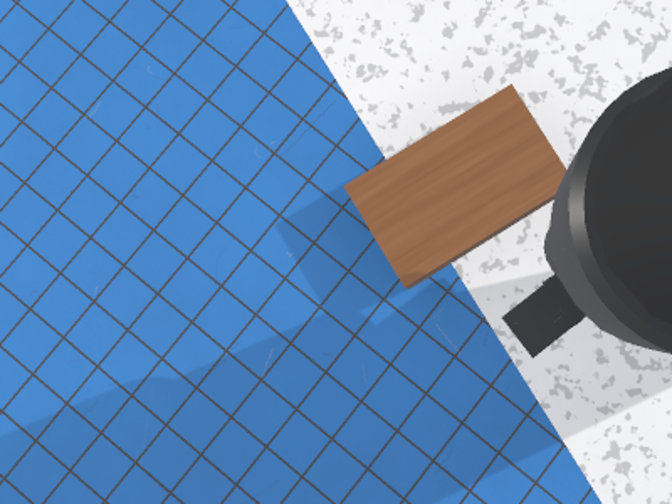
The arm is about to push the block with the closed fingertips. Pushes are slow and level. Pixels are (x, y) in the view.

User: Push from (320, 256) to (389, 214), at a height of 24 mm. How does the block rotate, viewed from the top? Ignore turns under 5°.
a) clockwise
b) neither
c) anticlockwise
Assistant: b
